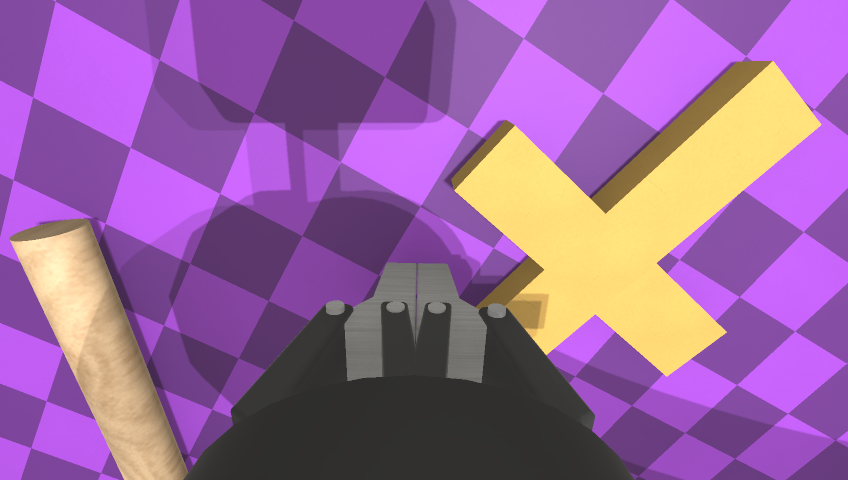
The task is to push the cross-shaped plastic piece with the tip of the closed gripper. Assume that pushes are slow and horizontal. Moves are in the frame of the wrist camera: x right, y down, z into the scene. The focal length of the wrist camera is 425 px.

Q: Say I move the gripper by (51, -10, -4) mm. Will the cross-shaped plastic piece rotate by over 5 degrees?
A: No.

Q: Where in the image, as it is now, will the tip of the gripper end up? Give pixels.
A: (573, 258)

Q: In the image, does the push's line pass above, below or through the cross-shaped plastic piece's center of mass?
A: Through it

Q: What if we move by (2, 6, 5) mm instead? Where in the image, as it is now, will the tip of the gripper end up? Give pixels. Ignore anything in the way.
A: (422, 302)
